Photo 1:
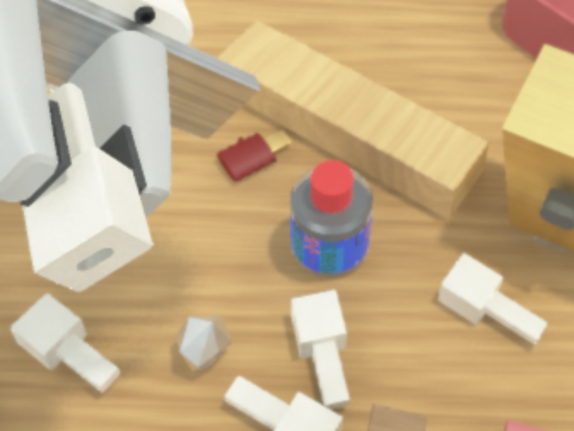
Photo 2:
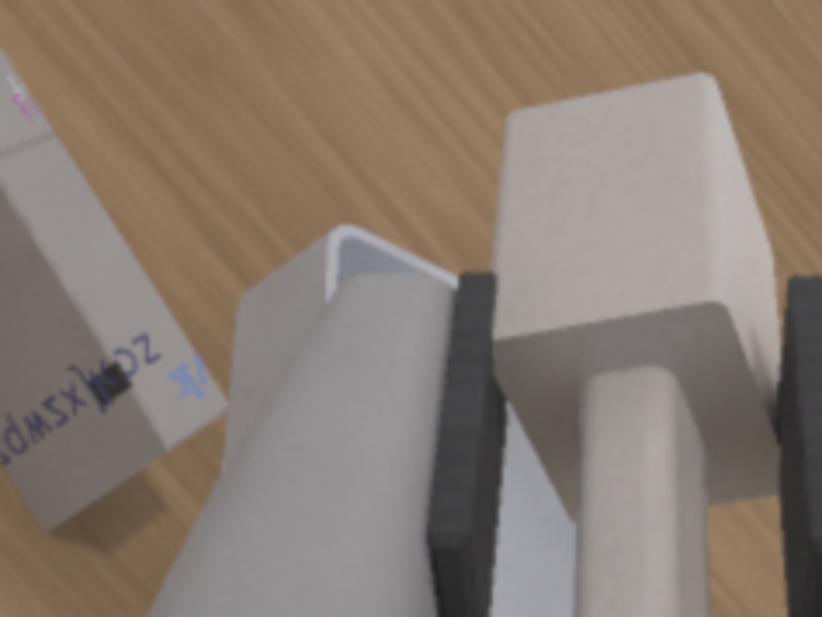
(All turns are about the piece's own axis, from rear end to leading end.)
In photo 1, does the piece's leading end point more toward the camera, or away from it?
toward
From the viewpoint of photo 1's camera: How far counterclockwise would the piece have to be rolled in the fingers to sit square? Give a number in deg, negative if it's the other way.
15.7
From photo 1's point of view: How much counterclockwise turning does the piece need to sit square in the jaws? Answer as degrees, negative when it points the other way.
15.7
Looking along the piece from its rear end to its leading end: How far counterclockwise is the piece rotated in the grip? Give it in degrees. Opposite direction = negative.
15.7
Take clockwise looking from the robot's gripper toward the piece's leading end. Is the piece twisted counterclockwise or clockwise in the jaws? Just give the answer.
counterclockwise
